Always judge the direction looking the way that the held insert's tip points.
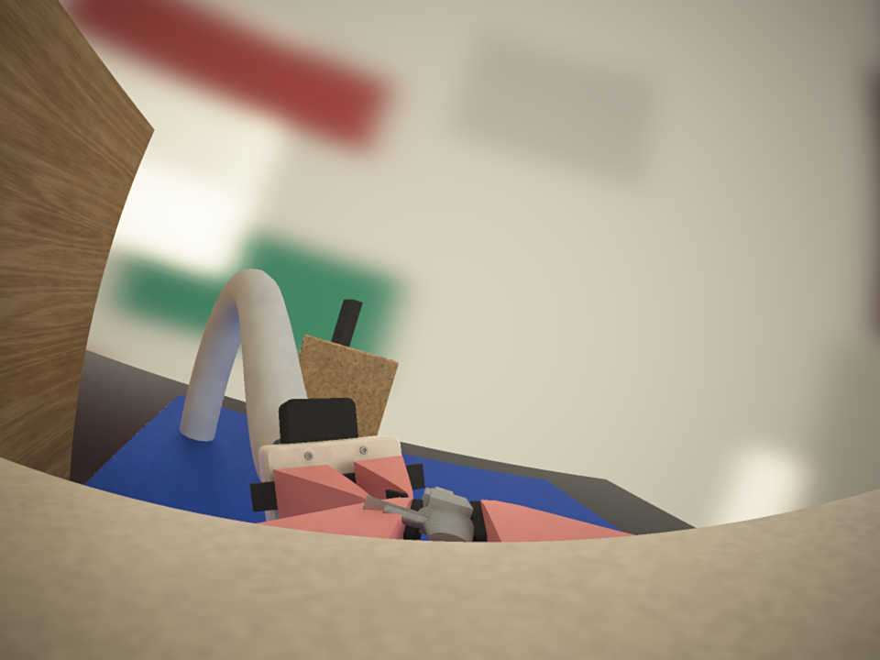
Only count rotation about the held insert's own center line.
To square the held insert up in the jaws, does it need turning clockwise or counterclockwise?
counterclockwise
